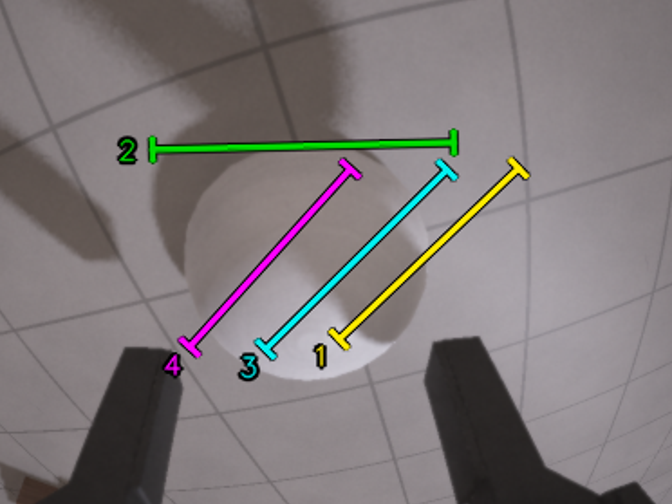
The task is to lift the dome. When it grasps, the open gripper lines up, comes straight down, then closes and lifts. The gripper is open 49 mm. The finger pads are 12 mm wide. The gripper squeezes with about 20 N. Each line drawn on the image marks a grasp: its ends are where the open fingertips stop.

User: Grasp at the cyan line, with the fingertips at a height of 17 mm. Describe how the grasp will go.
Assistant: A finger hits the dome on the way in.
